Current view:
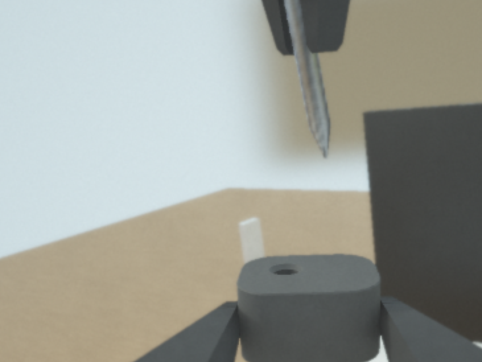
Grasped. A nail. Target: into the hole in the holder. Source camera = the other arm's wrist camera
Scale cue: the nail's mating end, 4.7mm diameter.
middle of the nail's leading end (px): [325, 158]
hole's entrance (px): [286, 269]
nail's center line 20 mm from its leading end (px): [308, 63]
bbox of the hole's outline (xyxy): [273, 265, 298, 273]
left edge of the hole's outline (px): [273, 269]
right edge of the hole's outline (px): [298, 268]
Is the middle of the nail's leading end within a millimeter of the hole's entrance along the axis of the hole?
no
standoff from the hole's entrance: 24 mm
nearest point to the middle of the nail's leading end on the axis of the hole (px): [281, 161]
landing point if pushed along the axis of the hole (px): [327, 262]
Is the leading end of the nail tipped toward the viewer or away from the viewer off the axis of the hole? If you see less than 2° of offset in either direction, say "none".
away
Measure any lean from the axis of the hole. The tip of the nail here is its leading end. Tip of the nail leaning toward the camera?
No
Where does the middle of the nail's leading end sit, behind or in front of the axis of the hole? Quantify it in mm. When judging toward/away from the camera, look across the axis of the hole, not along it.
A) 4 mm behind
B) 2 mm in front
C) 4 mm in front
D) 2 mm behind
A
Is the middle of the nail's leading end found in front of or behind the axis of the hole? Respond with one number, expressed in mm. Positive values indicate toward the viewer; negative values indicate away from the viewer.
-4
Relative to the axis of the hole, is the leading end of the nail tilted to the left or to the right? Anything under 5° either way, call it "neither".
right
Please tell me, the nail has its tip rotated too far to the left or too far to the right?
Too far to the right.
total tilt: 13°
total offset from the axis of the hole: 10 mm
